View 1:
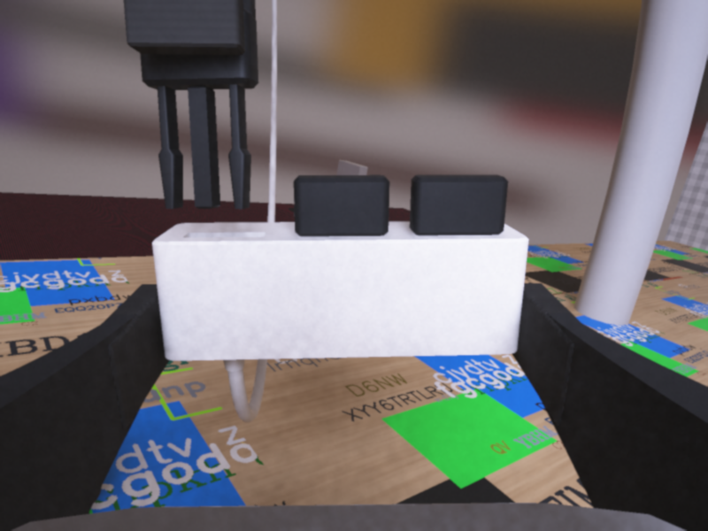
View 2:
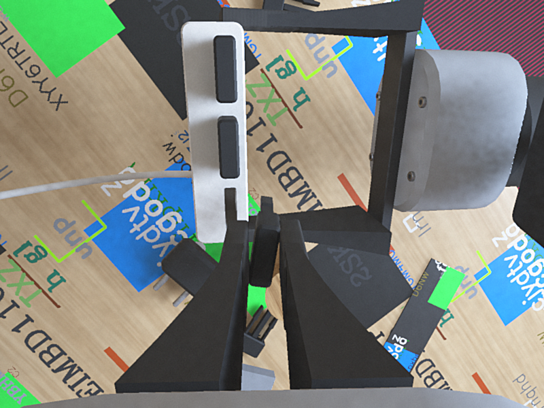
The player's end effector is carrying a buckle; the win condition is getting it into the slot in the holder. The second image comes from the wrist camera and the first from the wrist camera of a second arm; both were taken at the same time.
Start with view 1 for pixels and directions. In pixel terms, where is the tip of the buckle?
x=208, y=208

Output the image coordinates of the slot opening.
x=225, y=234

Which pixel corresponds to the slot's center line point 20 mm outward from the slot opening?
x=219, y=151

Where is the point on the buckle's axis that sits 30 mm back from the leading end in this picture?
x=199, y=60

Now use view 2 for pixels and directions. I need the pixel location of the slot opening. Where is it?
x=230, y=208

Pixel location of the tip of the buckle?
x=263, y=215

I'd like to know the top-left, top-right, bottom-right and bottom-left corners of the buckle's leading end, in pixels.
x=261, y=195, x=272, y=197, x=266, y=234, x=255, y=232

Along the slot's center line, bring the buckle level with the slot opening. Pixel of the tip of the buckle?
x=261, y=208

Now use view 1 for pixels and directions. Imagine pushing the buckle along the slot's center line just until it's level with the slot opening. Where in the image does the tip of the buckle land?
x=211, y=248

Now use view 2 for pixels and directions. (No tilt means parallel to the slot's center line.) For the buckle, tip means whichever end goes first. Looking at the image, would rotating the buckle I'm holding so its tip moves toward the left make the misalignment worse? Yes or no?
No

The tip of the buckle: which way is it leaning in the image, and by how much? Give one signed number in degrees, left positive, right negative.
-6°

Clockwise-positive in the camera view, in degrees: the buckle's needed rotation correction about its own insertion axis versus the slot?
-9°

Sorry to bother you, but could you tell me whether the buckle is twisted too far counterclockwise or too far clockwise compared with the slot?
Clockwise

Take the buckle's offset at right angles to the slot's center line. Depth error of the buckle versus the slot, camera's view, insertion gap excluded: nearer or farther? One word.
farther

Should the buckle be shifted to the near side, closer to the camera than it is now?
Yes

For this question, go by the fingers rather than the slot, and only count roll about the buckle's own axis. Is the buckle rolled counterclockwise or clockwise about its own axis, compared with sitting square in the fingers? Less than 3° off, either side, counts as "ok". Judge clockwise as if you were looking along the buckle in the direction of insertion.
Clockwise
